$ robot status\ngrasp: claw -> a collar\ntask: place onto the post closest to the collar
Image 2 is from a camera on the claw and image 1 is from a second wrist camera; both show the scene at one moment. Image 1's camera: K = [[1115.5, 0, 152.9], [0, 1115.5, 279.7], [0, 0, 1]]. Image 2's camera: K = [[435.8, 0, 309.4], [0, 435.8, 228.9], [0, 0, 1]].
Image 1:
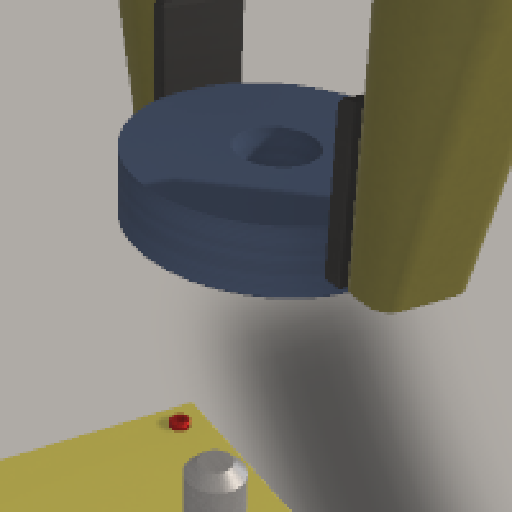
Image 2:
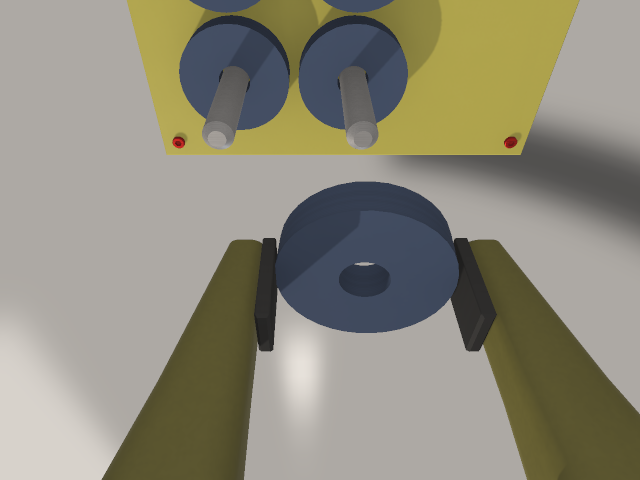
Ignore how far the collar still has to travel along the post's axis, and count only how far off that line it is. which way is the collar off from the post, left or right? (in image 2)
left
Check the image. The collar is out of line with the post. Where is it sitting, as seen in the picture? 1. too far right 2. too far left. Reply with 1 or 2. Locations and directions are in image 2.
2
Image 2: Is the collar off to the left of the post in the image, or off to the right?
It's off to the left.
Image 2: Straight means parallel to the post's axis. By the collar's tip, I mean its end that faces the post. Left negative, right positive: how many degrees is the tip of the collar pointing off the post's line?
4°
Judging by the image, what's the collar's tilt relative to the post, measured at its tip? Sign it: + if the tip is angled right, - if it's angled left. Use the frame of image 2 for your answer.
4°
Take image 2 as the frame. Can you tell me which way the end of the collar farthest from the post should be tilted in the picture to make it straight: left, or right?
Right
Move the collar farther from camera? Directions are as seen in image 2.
No
